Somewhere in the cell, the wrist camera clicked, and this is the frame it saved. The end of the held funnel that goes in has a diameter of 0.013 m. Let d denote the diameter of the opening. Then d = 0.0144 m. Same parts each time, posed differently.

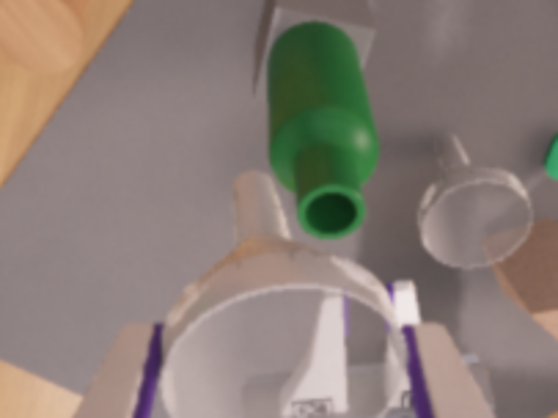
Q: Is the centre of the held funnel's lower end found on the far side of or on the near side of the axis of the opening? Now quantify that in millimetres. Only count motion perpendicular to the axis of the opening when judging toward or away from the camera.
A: near side, 17.8 mm

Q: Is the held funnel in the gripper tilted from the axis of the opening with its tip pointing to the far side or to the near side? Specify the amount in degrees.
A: far side, 2°
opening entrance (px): [331, 213]
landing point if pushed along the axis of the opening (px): [253, 163]
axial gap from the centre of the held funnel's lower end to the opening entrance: 11.7 mm

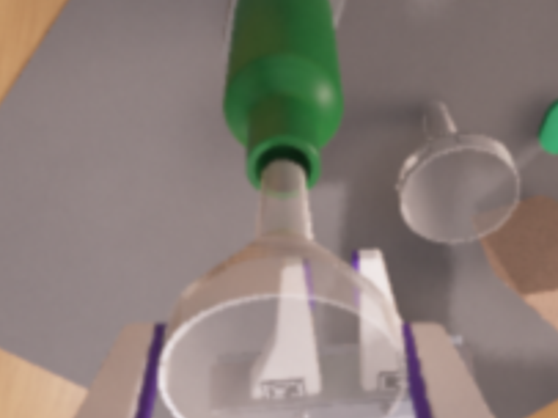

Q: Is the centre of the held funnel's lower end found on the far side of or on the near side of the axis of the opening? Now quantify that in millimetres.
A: 0.0 mm

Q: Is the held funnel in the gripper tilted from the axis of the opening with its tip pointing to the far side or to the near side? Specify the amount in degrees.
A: 0°
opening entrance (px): [283, 169]
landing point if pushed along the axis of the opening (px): [283, 169]
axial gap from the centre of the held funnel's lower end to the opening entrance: 4.0 mm
